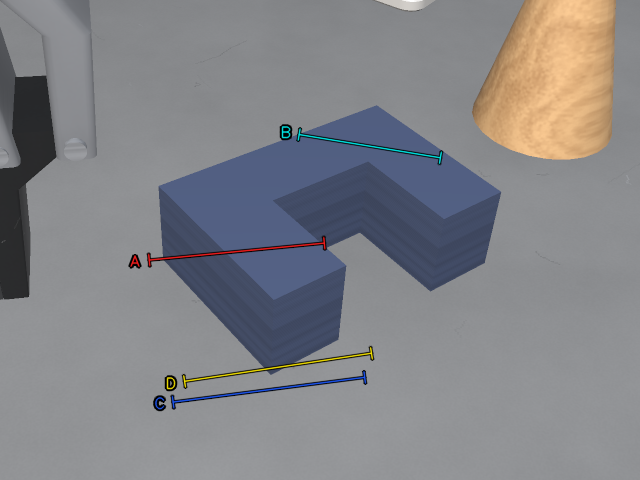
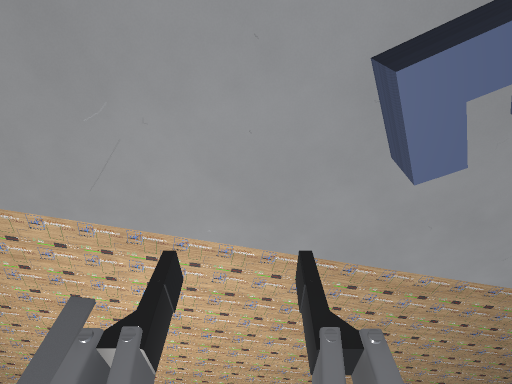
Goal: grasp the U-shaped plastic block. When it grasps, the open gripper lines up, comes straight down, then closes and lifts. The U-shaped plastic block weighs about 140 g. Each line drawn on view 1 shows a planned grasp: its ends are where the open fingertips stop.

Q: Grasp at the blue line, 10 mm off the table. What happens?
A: The fingers miss it, and close on air.
